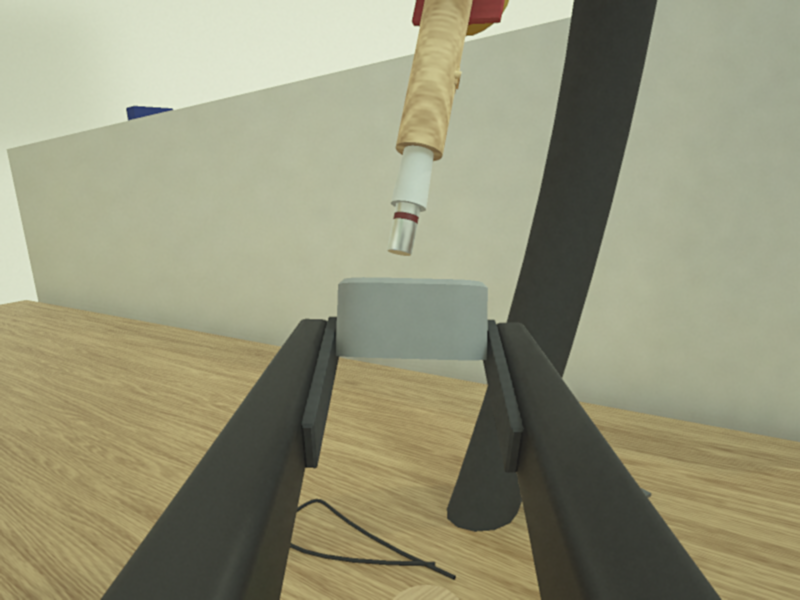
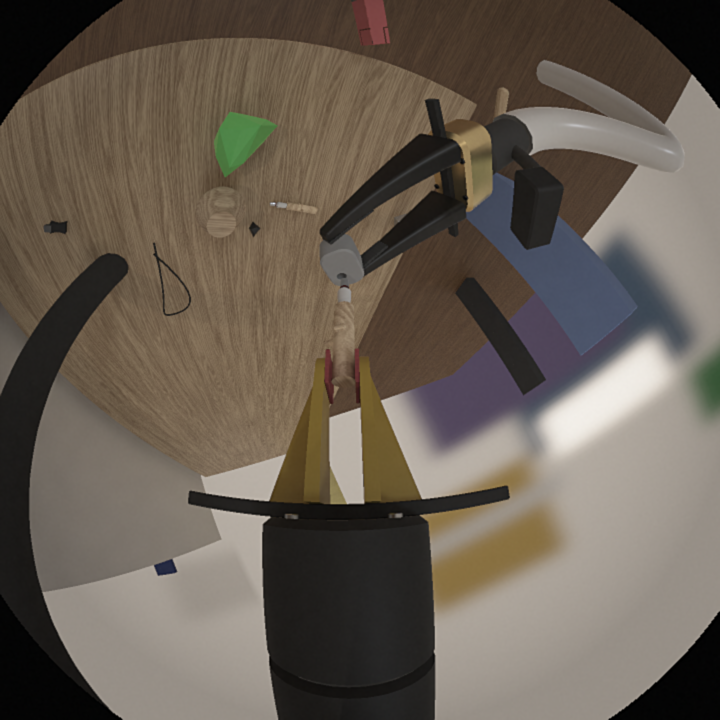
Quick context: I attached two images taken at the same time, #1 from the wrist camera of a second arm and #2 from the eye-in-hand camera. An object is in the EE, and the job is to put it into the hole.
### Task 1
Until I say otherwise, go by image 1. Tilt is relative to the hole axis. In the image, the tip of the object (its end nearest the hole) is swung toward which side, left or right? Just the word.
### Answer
left
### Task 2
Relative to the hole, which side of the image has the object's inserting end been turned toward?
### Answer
Left
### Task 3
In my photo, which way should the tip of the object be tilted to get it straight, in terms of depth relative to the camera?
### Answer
Away from the camera
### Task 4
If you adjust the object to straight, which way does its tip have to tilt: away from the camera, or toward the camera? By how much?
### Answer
Away from the camera, 2.6 degrees
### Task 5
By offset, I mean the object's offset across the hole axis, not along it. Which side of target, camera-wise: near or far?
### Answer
Near.
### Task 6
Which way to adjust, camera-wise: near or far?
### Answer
Far.
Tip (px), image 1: (399, 252)
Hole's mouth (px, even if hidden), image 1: (388, 283)
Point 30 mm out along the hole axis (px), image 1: (392, 151)
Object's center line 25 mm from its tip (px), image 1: (420, 145)
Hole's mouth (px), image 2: (341, 276)
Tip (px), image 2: (344, 281)
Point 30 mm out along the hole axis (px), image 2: (346, 314)
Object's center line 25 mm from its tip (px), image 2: (344, 310)
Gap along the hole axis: 7 mm
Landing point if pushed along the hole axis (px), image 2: (343, 273)
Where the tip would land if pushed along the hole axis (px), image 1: (398, 282)
